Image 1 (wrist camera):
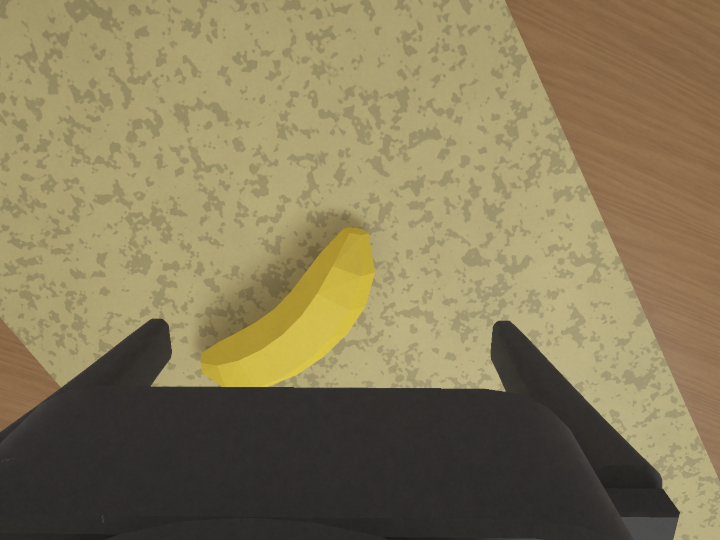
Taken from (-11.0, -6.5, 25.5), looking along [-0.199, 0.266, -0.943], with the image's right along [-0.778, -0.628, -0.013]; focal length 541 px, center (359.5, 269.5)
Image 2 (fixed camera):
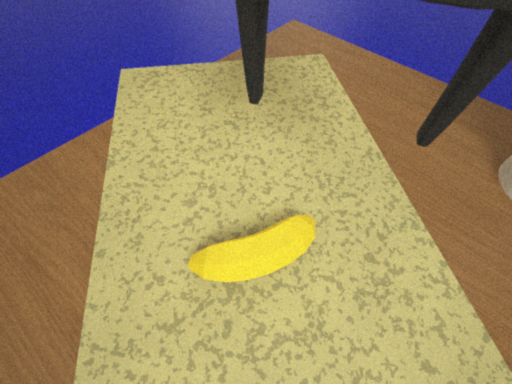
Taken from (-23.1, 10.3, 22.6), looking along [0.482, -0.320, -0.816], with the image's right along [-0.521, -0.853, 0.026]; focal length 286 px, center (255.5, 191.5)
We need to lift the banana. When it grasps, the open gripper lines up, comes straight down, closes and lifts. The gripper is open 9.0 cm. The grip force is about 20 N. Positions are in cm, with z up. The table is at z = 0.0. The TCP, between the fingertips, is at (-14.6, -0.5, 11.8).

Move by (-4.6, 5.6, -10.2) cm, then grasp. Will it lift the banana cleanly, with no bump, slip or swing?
No.

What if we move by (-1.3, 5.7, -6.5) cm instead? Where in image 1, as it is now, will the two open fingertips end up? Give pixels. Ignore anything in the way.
(177, 380) and (388, 381)

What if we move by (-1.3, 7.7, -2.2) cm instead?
(108, 479) and (356, 481)
